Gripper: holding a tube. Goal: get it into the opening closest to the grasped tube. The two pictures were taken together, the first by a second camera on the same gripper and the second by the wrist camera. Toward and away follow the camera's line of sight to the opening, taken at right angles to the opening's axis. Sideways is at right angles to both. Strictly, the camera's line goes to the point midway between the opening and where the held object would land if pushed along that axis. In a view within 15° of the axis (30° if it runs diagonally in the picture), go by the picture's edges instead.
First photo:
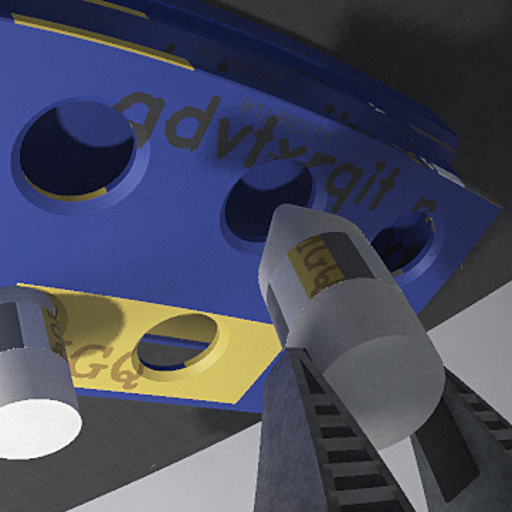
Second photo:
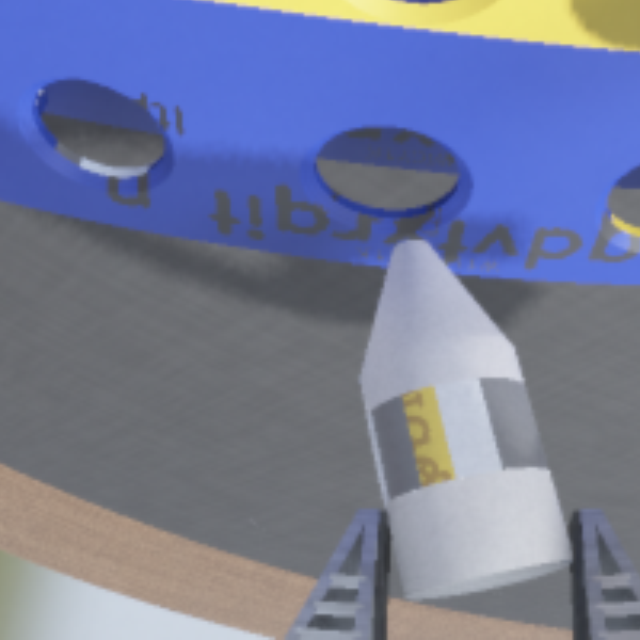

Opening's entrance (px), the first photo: [275, 208]
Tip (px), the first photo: [285, 216]
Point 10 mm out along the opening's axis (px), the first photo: [295, 240]
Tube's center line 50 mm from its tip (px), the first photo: [375, 394]
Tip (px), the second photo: [410, 248]
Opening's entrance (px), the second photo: [385, 184]
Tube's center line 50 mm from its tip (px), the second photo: [489, 575]
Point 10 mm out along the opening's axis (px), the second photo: [380, 236]
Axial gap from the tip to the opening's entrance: 0.87 cm
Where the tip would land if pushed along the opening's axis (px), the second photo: [413, 203]
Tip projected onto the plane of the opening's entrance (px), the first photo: [267, 188]

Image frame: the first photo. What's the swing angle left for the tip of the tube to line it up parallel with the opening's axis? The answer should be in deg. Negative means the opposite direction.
+1

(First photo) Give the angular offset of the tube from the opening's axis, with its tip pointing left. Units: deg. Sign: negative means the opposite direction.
-1

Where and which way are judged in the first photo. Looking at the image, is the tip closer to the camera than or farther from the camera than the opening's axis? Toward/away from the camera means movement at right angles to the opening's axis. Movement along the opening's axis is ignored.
Closer

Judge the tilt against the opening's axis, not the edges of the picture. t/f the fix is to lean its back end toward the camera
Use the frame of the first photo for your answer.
false

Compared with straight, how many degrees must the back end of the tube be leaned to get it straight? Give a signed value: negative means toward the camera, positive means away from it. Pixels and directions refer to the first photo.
+16°

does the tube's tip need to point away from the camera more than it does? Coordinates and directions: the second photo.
yes

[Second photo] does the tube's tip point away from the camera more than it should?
no

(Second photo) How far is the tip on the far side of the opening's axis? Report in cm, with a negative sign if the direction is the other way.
+0.41
